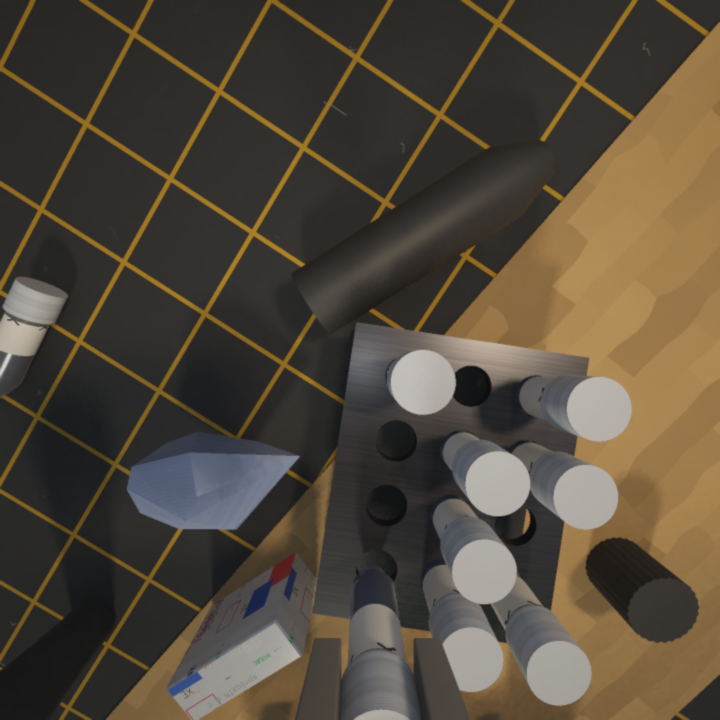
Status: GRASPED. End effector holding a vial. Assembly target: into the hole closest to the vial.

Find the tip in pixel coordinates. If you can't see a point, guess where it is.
(371, 566)
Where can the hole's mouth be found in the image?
(376, 570)
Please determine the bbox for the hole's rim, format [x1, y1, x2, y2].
[355, 549, 397, 590]
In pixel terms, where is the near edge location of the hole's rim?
(375, 549)
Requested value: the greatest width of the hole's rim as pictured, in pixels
41 px
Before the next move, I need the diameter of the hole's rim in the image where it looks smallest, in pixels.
41 px
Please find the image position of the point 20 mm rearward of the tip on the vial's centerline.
(373, 609)
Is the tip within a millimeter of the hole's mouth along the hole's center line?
Yes
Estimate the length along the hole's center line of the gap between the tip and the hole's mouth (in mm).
0.2 mm
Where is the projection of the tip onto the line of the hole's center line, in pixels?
(376, 570)
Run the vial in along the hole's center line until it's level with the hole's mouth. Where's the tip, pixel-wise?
(371, 566)
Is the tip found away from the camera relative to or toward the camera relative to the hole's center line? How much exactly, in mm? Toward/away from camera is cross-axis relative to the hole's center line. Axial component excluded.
Toward, 1.4 mm
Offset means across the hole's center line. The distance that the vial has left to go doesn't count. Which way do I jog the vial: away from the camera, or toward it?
away
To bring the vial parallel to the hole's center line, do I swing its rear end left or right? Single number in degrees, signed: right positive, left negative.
0
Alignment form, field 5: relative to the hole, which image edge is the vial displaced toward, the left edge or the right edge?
Left edge
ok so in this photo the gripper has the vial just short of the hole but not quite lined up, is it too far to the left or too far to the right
too far to the left
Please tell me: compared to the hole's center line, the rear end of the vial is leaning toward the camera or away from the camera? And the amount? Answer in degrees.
0 deg
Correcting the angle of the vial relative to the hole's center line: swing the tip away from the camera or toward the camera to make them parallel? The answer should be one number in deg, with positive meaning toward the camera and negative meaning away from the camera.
0
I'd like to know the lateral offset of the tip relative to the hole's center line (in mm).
2.2 mm
